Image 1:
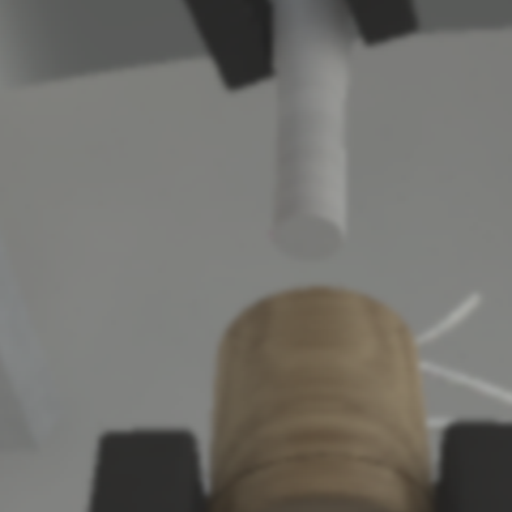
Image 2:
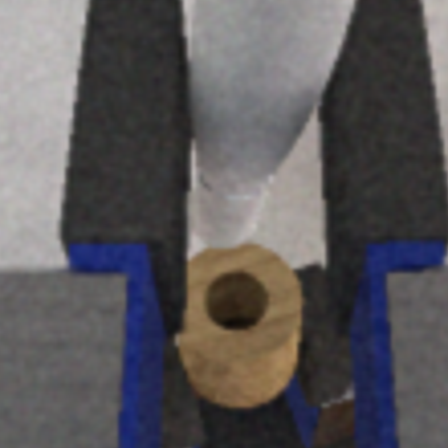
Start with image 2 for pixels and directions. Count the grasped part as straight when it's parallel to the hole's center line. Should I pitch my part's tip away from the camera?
No.
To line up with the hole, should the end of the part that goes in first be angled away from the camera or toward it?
toward
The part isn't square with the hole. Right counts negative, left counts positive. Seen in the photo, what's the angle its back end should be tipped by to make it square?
5°
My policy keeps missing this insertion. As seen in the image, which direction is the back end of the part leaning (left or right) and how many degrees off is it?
Right, 5 degrees
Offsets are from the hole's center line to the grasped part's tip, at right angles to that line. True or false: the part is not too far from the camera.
False
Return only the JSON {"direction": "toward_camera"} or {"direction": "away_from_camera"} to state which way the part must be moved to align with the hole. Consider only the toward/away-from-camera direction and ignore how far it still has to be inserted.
{"direction": "toward_camera"}
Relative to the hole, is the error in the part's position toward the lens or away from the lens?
Away from the lens
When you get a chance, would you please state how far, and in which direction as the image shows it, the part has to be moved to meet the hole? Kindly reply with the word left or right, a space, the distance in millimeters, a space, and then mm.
right 1.1 mm
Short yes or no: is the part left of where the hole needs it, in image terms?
Yes
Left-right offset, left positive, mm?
1.1 mm
